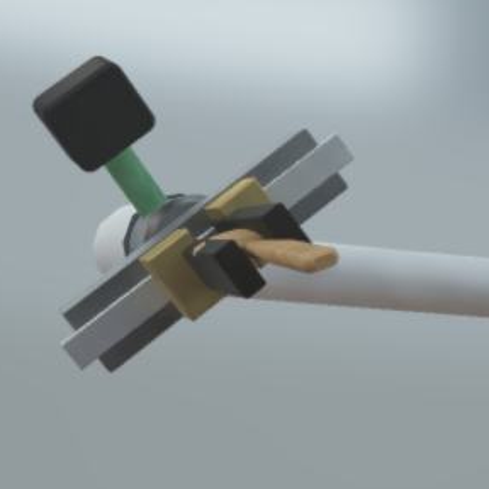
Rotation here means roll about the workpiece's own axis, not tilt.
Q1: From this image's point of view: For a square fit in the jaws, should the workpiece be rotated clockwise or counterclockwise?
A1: counterclockwise
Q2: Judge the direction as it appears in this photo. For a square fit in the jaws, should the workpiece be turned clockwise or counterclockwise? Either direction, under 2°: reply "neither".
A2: counterclockwise
